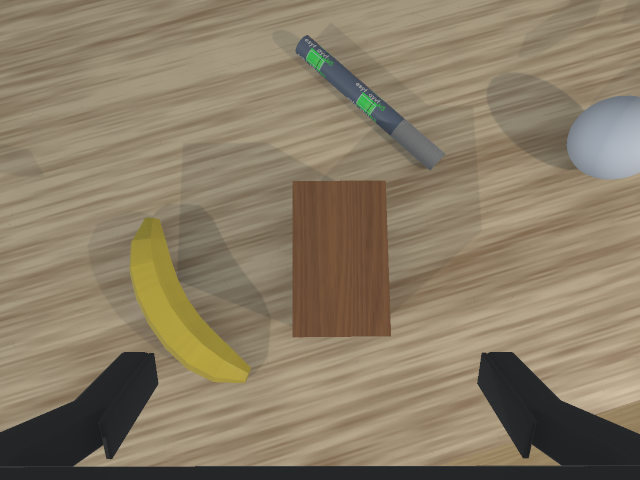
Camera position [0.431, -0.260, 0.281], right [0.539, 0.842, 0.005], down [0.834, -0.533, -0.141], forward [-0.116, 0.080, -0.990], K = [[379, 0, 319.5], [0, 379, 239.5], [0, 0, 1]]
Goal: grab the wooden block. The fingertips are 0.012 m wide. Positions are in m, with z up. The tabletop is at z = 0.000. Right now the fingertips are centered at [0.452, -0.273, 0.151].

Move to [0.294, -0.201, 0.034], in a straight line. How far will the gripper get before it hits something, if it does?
All the way

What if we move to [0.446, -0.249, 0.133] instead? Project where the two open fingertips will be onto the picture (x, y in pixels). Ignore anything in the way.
[223, 313] and [501, 313]

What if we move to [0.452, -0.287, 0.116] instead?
[161, 371] and [416, 371]

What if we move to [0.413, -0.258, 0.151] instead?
[140, 246] and [448, 246]

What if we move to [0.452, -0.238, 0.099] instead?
[266, 306] and [492, 306]
